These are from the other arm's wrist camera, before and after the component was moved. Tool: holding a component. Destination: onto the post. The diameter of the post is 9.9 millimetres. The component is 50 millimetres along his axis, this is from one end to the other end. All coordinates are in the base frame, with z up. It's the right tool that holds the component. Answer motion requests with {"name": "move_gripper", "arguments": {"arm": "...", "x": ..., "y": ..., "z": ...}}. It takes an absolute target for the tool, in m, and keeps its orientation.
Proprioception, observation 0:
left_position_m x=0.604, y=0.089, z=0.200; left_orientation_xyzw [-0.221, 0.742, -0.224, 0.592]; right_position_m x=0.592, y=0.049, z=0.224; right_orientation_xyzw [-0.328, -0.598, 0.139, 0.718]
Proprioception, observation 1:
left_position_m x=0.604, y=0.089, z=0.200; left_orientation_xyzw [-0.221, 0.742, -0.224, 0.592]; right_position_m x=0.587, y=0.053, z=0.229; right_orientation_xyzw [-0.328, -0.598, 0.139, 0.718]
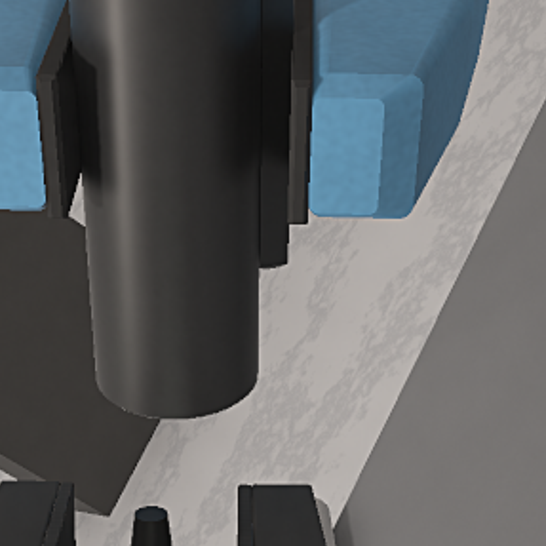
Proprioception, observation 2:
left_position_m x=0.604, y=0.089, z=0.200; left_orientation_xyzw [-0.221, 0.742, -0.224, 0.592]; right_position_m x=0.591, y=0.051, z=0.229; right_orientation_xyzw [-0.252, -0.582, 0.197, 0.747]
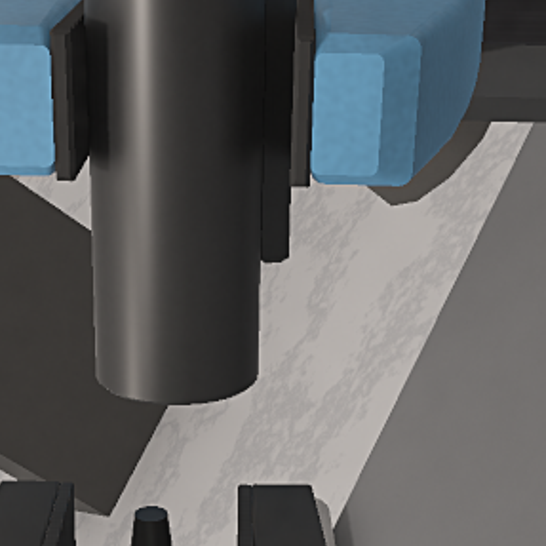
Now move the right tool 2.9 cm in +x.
{"name": "move_gripper", "arguments": {"arm": "right", "x": 0.620, "y": 0.051, "z": 0.229}}
